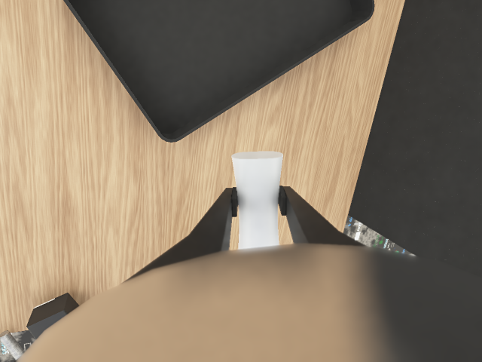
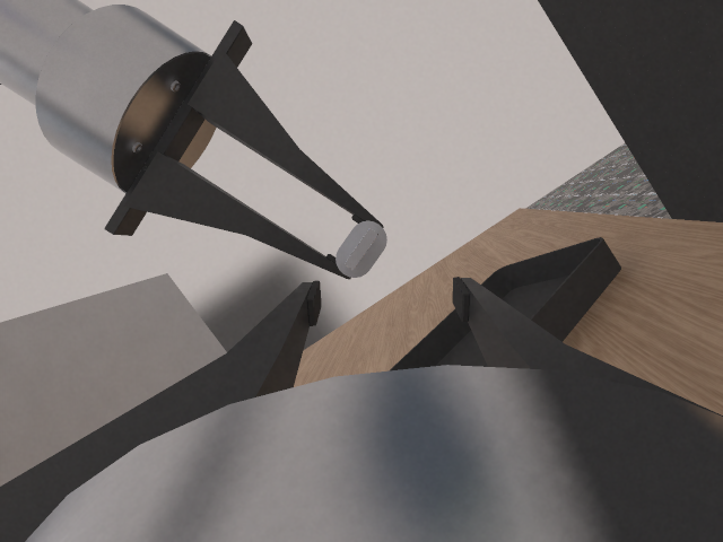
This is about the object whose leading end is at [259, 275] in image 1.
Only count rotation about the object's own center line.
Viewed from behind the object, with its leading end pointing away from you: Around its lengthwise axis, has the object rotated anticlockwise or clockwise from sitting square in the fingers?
Anticlockwise

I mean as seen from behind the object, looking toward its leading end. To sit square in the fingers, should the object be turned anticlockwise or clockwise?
Clockwise
